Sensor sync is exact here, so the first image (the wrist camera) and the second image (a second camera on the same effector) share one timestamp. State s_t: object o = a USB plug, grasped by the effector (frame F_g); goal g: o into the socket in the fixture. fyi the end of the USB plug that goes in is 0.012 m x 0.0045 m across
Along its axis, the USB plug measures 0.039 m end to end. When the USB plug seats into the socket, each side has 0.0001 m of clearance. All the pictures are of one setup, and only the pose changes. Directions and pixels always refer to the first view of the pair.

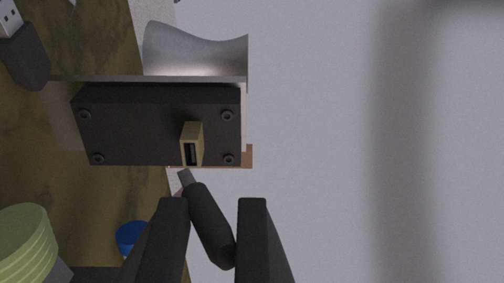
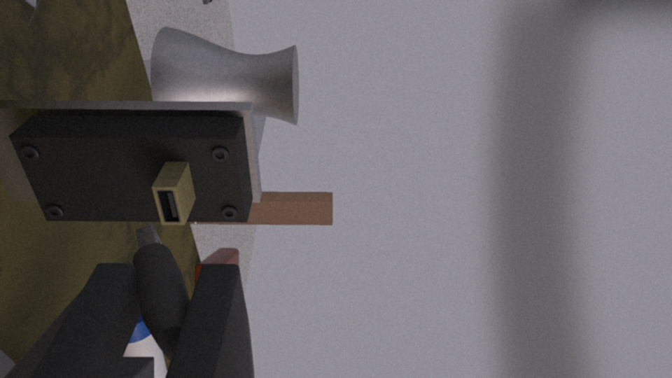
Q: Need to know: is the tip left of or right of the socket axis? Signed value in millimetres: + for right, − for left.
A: 1.0

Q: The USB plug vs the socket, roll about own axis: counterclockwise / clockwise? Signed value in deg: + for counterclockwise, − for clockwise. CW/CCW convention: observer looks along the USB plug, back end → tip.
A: 10

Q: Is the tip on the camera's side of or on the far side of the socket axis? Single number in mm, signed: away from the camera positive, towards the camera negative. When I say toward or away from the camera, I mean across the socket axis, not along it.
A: -3.1

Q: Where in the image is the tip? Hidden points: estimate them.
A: [186, 181]

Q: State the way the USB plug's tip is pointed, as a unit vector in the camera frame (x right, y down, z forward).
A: [-0.43, -0.45, 0.78]

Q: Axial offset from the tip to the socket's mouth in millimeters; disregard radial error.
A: 19.9 mm

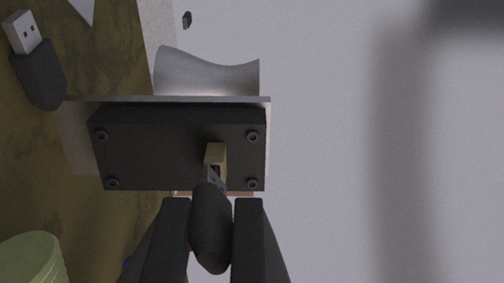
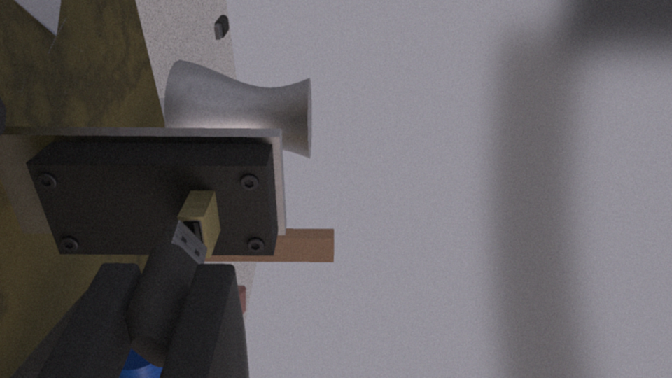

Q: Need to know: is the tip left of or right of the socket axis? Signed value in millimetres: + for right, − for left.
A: -0.6

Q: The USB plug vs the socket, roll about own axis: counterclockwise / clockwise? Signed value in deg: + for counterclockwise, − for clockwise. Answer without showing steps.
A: 31

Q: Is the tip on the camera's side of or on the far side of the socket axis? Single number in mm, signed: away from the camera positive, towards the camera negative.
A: -3.8

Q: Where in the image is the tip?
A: [212, 177]

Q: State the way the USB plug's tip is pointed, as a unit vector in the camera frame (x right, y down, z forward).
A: [-0.09, -0.51, 0.86]

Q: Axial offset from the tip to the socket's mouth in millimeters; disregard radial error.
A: 4.9 mm

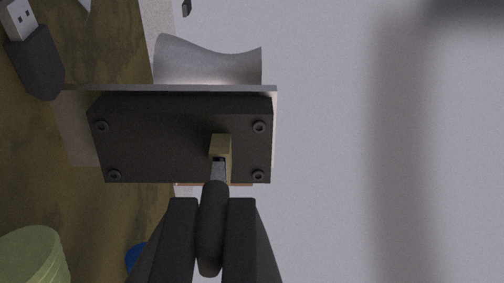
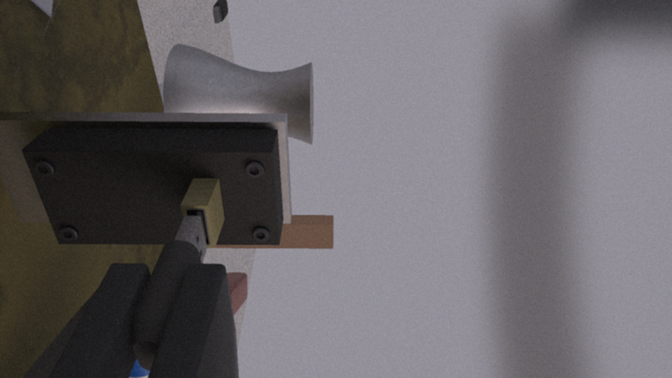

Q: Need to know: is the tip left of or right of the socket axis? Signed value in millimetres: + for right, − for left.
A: 0.0

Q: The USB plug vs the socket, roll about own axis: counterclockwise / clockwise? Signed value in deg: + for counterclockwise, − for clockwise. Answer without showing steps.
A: 0

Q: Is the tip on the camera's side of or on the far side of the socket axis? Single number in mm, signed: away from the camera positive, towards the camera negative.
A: -0.1

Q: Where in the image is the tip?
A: [219, 173]

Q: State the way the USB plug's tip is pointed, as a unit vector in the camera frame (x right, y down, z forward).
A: [0.00, -0.58, 0.82]

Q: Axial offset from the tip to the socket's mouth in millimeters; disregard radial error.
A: 2.3 mm
